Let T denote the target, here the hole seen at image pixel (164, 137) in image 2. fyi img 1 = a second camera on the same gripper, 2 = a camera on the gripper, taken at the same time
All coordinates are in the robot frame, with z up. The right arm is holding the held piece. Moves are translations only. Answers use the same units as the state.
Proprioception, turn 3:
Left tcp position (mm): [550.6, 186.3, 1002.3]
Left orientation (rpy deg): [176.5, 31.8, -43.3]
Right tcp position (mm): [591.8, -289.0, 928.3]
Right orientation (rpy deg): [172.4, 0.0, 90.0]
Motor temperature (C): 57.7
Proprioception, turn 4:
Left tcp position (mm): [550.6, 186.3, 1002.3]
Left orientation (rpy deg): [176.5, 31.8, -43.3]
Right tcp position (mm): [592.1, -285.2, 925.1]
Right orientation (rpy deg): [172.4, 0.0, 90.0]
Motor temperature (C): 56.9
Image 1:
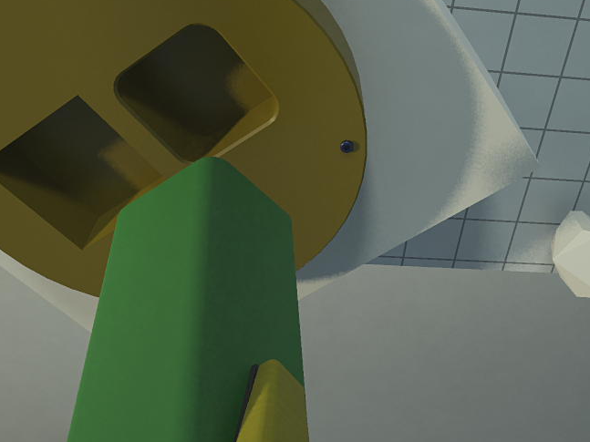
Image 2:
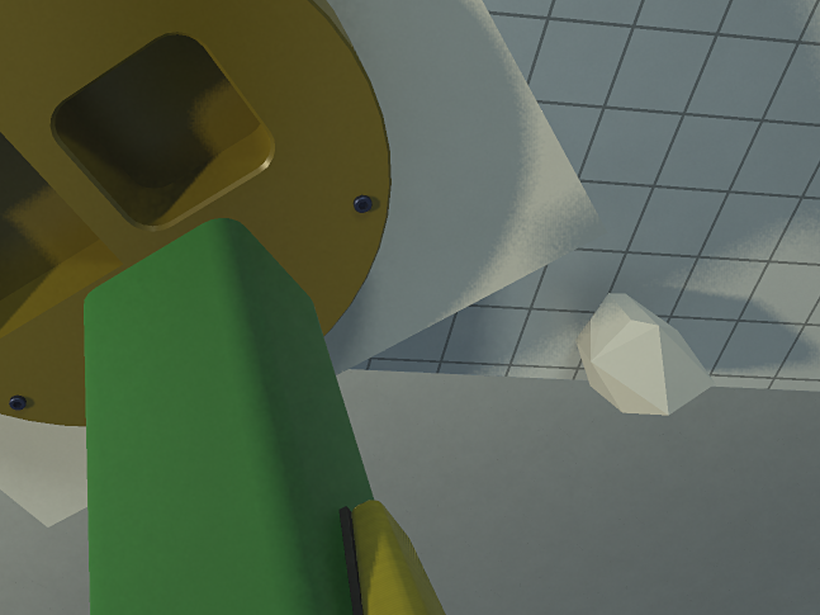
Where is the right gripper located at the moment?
[592.1, -285.2, 925.1]
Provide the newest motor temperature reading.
56.9 C
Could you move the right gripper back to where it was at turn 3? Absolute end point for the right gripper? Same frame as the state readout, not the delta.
[591.8, -289.0, 928.3]
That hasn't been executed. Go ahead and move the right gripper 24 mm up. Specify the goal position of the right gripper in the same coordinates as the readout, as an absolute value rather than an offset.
[592.1, -285.2, 949.1]
